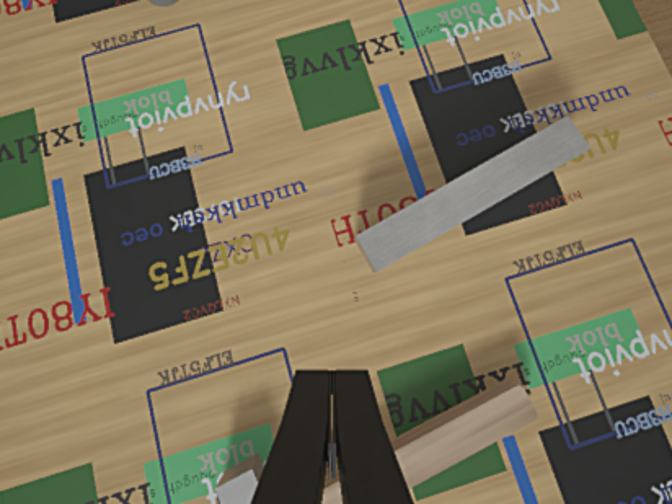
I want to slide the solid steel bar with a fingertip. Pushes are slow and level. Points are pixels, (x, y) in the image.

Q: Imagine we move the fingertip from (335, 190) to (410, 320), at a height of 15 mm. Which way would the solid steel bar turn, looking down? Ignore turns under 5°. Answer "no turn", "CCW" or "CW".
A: CCW
